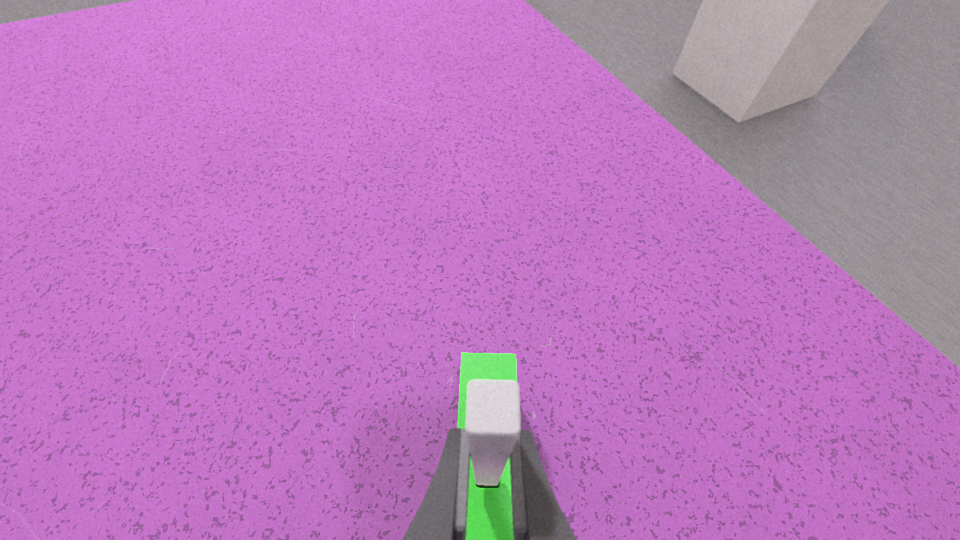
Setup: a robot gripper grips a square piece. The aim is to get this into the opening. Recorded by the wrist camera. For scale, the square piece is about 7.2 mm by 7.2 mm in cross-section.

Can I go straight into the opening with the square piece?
Yes. It's lined up and straight, so slide it straight in.
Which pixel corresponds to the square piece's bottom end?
(487, 472)
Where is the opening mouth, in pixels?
(488, 473)
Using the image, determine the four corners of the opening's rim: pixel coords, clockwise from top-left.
(475, 459), (500, 459), (500, 488), (475, 487)
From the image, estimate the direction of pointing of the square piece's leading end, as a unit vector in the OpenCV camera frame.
[0.01, 0.55, 0.84]
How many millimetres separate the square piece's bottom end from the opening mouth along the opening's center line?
Hard to tell when looking along the axis: roughly 2 to 17 mm. A side view would help.
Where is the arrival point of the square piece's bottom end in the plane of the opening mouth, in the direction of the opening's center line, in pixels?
(486, 474)
